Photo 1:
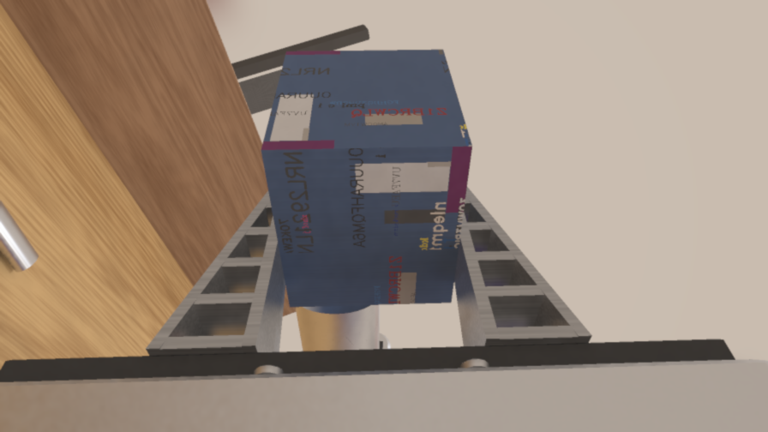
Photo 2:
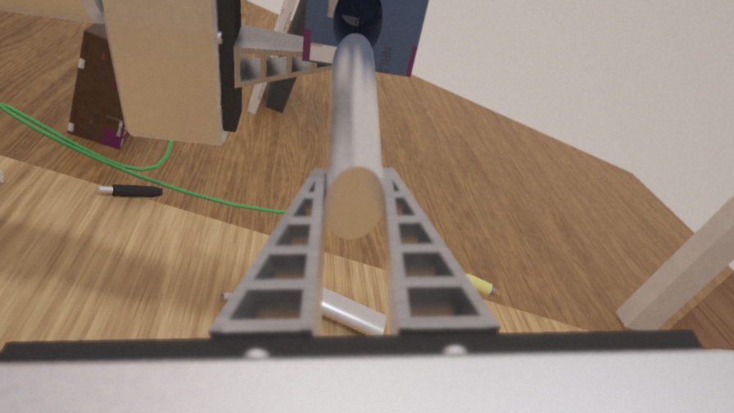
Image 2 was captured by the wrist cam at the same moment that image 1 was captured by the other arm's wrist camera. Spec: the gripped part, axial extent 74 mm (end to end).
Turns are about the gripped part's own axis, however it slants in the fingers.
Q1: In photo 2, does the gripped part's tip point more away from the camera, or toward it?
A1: Away
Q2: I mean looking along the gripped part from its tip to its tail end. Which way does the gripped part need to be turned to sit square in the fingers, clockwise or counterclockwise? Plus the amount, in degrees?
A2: Clockwise, 7°
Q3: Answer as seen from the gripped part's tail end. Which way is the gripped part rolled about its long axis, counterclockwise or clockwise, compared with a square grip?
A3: Clockwise
